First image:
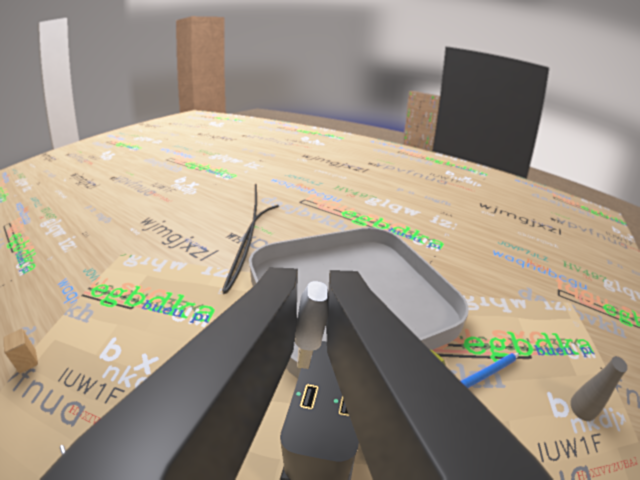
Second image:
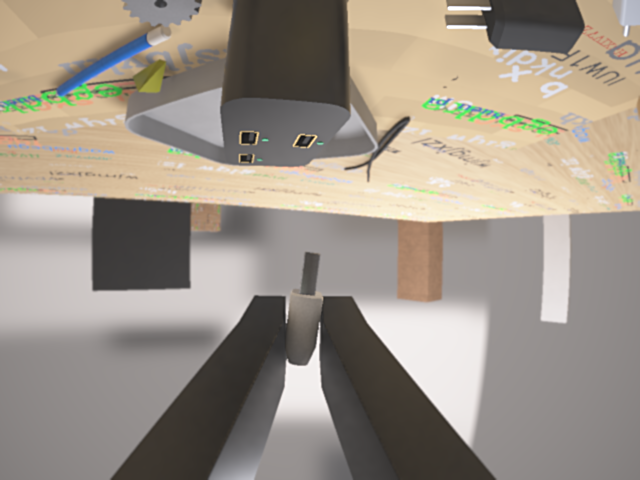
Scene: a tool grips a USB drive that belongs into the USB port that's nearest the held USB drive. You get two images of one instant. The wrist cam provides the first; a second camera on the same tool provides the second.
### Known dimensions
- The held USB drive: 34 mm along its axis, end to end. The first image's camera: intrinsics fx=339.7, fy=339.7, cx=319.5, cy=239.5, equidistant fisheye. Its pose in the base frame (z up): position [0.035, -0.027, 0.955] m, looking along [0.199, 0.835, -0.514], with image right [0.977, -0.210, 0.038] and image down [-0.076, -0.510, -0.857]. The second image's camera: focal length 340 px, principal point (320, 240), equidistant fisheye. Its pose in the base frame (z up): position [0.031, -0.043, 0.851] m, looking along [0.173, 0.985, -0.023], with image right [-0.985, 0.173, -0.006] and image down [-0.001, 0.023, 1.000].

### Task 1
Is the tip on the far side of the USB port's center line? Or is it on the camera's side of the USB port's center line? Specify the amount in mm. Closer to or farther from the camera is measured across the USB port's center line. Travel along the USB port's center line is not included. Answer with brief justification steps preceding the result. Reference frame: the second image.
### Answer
The second image: tip at (312, 252), USB port at (304, 141)
The first image: tip at (303, 356), USB port at (309, 396)
Let g be the gap along the axis, d the offset away from the second image's camera, and s the offset to the right in the second image
s ≈ 2.7 mm
In the second image it looks 32.4 mm out along the axis: 0.95 g + 0.31 d = 32.4
In the first image it looks 15.5 mm out along the axis: 0.54 g + 0.84 d = 15.5
Solving: g = 35.5 mm, d = -4.4 mm
So: Camera's side, 4.4 mm
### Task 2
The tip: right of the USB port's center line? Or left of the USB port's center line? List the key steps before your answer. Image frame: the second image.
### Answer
Tip at (312, 252), USB port at (304, 141)
Gap along the axis ≈ 35.4 mm
Pushed straight in, it lands at (313, 137)
Its miss has a component of 8.7 px right
Scale that way ≈ 3.18 px/mm
Offset = 8.7 / 3.18 = 2.7 mm
So: Right
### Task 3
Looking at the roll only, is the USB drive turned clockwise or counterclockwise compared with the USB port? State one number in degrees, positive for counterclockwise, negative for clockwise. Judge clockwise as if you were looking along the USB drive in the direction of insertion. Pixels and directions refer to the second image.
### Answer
11
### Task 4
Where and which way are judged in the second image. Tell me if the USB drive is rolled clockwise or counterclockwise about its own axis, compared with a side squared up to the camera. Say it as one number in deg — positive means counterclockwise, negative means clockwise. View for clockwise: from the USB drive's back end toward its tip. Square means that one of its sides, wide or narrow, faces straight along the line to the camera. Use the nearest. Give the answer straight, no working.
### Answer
-1
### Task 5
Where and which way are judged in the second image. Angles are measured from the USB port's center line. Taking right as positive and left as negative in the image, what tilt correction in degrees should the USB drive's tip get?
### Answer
-7°
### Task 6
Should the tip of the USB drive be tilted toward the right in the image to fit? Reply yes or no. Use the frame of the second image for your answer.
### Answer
no
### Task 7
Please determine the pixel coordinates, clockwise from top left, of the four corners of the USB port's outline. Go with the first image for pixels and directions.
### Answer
(307, 385), (317, 387), (311, 408), (301, 406)
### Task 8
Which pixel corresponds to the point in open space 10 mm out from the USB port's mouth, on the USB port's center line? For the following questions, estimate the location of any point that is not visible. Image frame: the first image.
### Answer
(309, 384)
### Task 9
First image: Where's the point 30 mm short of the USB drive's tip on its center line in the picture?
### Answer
(315, 299)
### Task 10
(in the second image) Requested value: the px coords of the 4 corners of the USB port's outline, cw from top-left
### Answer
(300, 134), (316, 135), (307, 147), (293, 146)
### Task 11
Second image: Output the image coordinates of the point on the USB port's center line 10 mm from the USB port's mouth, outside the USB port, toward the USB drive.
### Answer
(303, 171)
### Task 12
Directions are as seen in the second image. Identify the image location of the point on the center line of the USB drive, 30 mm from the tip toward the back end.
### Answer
(299, 349)
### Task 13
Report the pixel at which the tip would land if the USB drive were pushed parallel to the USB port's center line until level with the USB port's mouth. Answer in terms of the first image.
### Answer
(303, 403)
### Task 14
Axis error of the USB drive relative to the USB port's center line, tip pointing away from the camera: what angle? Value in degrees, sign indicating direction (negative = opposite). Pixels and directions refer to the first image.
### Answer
0
